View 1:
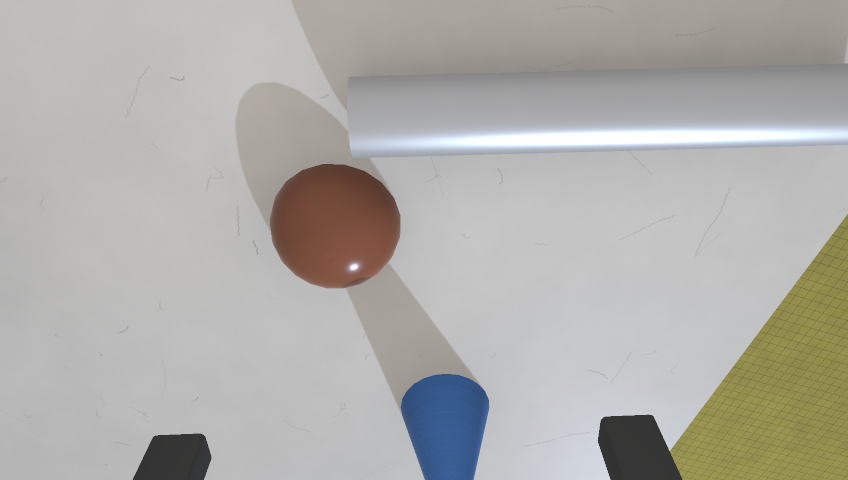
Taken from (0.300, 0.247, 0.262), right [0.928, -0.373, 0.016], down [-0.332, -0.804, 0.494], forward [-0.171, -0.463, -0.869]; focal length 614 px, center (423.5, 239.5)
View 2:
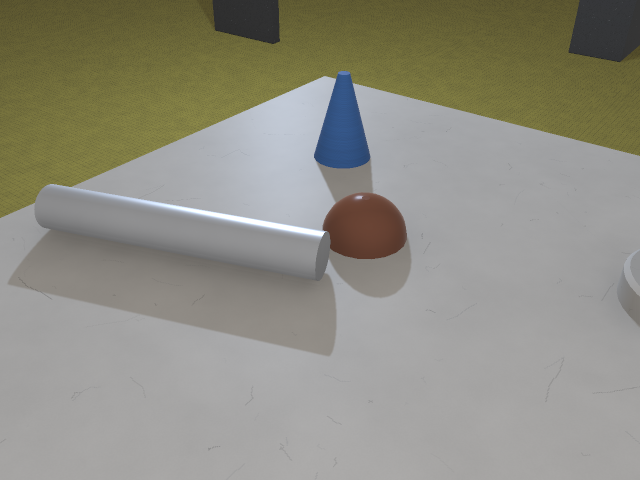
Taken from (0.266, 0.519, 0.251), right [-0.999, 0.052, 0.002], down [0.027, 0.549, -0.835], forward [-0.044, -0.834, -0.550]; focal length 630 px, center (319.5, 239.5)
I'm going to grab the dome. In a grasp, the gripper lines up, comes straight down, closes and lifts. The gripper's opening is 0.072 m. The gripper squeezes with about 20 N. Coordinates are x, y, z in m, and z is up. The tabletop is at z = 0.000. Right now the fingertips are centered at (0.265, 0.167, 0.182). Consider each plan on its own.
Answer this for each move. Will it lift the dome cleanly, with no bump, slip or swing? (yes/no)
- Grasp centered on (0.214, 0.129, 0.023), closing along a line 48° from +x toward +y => no
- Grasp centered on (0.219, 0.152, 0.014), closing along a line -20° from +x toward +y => no
